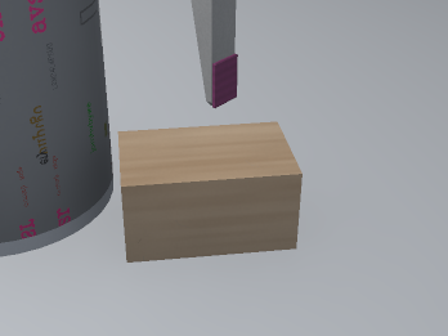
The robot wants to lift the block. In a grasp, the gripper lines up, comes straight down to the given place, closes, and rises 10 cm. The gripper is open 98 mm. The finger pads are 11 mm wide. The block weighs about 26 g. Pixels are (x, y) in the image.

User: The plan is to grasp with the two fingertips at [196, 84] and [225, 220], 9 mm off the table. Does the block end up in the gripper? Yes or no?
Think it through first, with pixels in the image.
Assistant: Way in: a finger hits the block at [244, 172].
Answer: No
